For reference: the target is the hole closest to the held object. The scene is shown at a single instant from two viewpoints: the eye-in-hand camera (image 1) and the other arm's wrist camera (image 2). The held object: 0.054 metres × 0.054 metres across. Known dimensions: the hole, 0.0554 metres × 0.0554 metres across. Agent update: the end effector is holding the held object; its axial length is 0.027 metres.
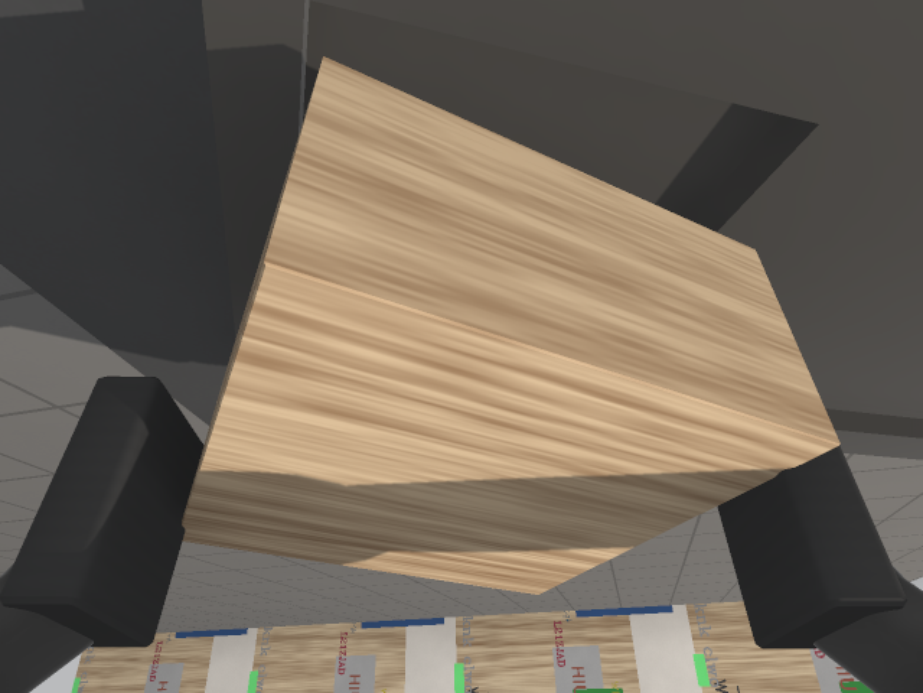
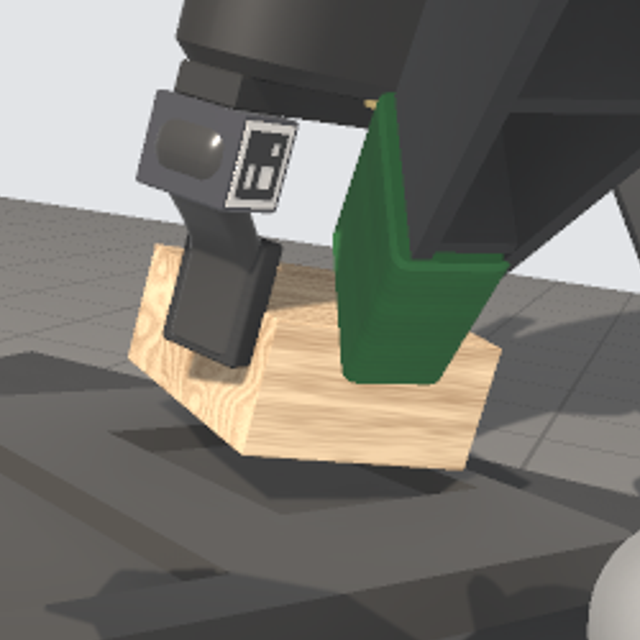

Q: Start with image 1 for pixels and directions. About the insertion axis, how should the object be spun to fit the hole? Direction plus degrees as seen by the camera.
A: CCW 11.0°
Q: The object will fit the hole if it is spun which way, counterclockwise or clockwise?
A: counterclockwise
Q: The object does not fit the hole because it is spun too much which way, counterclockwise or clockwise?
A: clockwise
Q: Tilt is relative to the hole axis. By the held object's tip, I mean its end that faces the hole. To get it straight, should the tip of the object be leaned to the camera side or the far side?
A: Lean it 8.1° to the camera side.
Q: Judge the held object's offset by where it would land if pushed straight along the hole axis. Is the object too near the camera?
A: No
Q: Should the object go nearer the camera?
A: Yes
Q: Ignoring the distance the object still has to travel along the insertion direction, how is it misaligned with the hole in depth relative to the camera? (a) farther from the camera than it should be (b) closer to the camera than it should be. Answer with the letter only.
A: a
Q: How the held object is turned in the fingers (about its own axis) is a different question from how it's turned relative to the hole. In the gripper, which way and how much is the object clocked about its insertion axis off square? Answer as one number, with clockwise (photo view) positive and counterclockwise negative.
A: 25.5°
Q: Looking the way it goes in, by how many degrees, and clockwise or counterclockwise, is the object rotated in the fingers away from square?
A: It's rotated 25.5° clockwise away from square.
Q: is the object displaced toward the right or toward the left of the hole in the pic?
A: toward the left
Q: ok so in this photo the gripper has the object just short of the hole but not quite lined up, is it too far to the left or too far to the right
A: too far to the left
